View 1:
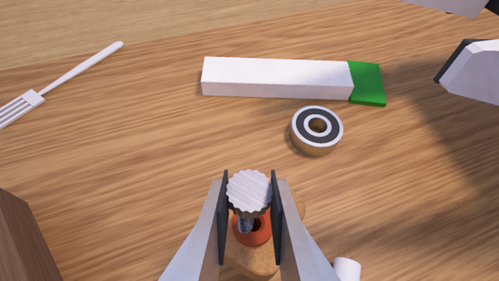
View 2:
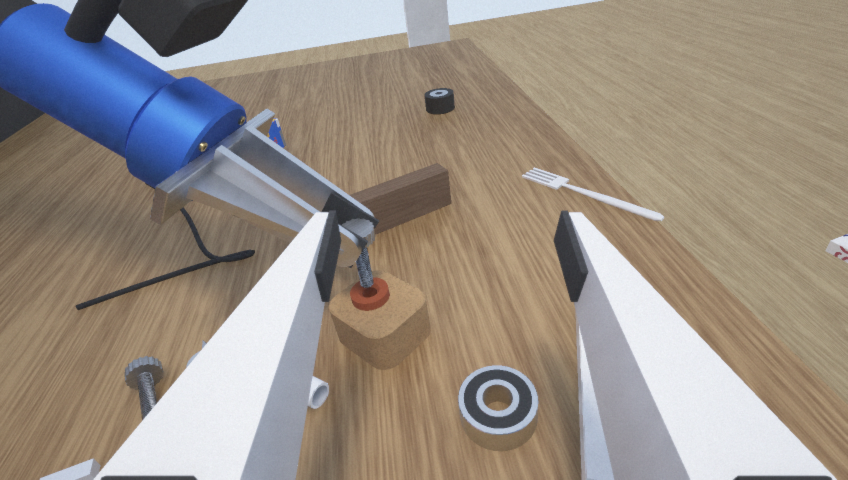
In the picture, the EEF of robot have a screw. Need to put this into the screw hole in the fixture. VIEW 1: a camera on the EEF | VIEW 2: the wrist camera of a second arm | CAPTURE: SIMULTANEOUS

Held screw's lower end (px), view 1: (244, 226)
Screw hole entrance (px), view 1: (253, 222)
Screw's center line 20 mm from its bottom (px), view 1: (246, 210)
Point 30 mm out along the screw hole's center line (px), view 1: (256, 201)
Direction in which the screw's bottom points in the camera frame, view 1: [-0.06, 0.61, 0.79]
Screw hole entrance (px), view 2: (369, 290)
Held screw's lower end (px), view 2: (367, 283)
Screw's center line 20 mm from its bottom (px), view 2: (362, 258)
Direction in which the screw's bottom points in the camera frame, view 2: [0.06, 0.77, 0.63]
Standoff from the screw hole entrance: 1.0 mm
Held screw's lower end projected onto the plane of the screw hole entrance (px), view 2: (367, 284)
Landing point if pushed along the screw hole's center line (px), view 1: (244, 226)
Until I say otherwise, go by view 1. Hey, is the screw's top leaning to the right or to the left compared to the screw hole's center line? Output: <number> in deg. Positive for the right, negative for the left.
1.4
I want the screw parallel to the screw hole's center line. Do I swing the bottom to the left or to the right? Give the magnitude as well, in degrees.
1.4° right
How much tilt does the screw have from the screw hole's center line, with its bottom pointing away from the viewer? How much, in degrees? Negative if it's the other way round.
-3.9
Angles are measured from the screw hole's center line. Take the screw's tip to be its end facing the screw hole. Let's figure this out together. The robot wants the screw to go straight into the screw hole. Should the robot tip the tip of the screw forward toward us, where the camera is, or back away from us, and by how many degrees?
Back away from us, 3.9 degrees.
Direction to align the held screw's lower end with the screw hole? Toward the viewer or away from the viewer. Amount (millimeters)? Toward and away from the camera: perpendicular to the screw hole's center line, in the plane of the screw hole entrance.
2.9 mm away
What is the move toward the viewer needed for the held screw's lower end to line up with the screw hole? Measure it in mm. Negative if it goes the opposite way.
-2.9
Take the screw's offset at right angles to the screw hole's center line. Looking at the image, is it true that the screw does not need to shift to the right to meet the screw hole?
No
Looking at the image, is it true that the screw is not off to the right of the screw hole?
Yes
